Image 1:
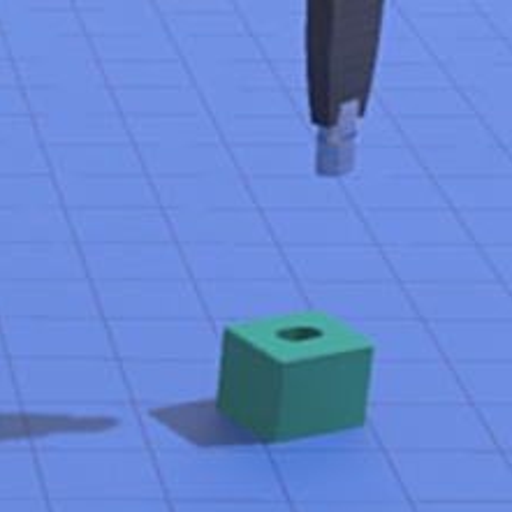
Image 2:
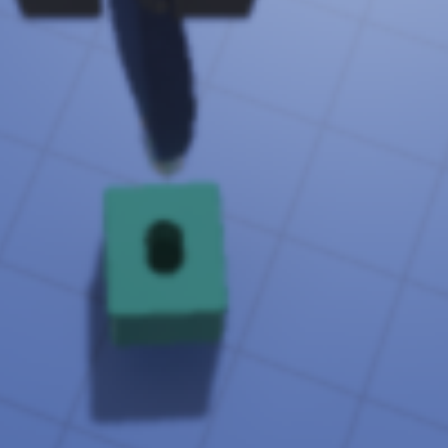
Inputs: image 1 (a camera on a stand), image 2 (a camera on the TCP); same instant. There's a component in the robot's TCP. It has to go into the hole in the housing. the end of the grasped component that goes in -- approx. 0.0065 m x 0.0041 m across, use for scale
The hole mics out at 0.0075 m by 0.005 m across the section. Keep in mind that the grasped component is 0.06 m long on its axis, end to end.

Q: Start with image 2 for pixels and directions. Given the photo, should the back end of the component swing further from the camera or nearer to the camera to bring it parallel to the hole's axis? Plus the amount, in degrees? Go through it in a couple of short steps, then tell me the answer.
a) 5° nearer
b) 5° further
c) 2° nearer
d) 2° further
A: Tip at x=163, y=151
30 mm back along its center line: x=150, y=40
If it were straight, that would be at x=164, y=33
The difference has a component of 7.6 px nearer to the camera
At about 9.36 px/mm, that's 7.6 / 9.36 = 0.8 mm
Its back end leans asin(0.8 / 30) = 2° that way, so its tip points further from the camera
Final answer: d
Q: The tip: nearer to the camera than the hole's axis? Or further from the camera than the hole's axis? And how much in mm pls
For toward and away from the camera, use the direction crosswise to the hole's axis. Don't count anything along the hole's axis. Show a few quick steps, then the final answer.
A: Image 2: tip at x=163, y=151, hole at x=164, y=247
Image 1: tip at x=334, y=171, hole at x=299, y=333
Let g be the gap along the axis, d the offset away from image 2's camera, and s the offset to the right in image 2
s ≈ -0.2 mm
In image 2 it looks 10.8 mm out along the axis: 0.33 g + 0.94 d = 10.8
In image 1 it looks 23.4 mm out along the axis: 0.93 g + 0.2 d - 0.31 s = 23.4
Solving: g = 24.5 mm, d = 2.9 mm
Final answer: 2.9 mm further
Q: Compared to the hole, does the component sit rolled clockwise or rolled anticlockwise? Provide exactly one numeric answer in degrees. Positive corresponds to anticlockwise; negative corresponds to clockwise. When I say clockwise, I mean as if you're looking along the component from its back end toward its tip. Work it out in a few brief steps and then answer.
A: Across its tip, its midline runs from x=146, y=157 to x=180, y=145
Matched to the hole, that would run from x=145, y=152 to x=181, y=150
So it's rolled about 17° anticlockwise
Final answer: 17
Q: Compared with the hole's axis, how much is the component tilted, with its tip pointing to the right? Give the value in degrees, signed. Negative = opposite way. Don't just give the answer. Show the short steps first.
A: Tip at x=163, y=151
30 mm back along its center line: x=150, y=40
If it were straight, that would be at x=164, y=33
The difference has a component of 13.9 px to the left
At about 10.39 px/mm, that's 13.9 / 10.39 = 1.3 mm
Its back end leans asin(1.3 / 30) = 2° that way, so its tip points to the right
Final answer: 2
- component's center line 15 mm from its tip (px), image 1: x=341, y=68
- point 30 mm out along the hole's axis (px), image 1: x=321, y=136
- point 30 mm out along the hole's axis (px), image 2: x=165, y=157
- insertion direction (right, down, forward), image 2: [0.01, 0.37, 0.93]
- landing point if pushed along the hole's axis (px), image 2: x=163, y=225
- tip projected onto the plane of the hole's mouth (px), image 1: x=316, y=330
